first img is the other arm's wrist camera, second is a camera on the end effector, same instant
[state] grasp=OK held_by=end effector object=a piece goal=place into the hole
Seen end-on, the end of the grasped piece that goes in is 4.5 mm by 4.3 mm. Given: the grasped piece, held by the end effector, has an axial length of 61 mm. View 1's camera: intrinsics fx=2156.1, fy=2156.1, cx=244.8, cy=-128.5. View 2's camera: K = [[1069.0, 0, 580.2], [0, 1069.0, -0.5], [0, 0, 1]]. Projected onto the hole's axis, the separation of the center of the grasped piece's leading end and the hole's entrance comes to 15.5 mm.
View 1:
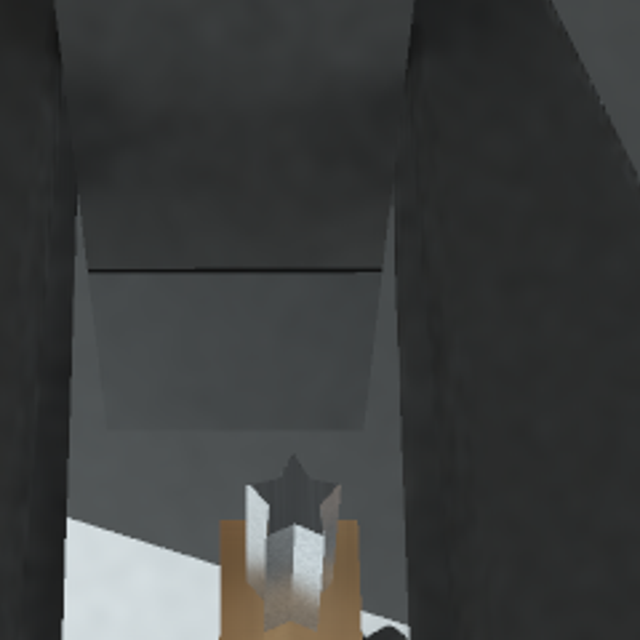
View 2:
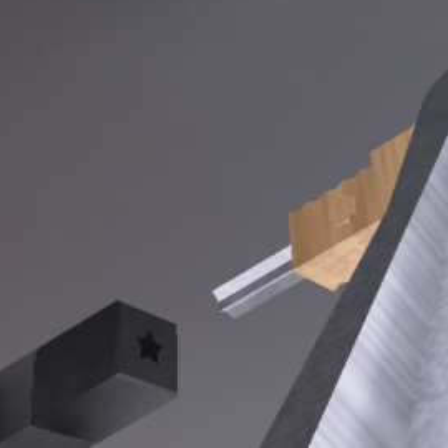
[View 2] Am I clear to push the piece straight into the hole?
No. Move the piece 0.4 cm away from the camera. Then push it straight in.
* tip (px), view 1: [294, 498]
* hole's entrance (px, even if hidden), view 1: [235, 313]
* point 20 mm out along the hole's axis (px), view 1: [235, 488]
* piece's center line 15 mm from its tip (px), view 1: [289, 604]
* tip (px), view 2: [225, 302]
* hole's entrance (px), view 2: [149, 347]
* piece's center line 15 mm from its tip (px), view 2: [319, 247]
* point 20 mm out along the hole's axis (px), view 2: [267, 278]
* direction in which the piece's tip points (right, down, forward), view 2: [-0.84, 0.51, 0.20]
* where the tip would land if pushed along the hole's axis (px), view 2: [132, 356]
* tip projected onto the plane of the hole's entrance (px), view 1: [302, 362]
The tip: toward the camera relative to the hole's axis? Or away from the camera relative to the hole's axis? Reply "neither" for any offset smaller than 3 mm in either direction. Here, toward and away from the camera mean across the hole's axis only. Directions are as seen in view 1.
neither
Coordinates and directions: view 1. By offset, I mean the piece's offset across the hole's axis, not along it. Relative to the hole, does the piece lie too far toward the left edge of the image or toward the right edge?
It lies too far toward the right edge.
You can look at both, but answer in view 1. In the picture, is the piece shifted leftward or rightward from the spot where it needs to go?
It's shifted rightward.
